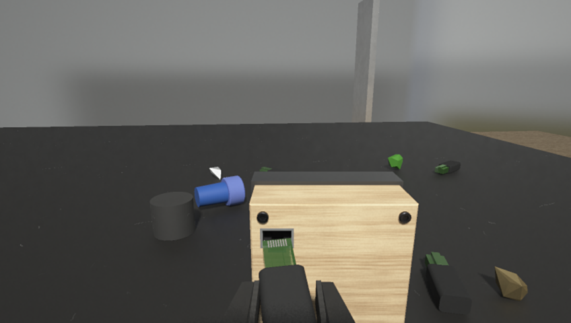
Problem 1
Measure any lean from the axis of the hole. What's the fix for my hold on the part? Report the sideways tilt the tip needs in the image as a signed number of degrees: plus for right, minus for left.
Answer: 10°
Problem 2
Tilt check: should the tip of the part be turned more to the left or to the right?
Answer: right
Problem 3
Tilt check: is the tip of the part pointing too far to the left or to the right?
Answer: left
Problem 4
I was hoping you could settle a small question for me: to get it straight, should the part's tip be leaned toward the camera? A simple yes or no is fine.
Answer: No
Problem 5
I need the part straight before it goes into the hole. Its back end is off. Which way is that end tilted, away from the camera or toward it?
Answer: Away from the camera.
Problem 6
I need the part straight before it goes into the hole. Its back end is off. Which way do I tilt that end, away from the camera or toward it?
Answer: Toward the camera.
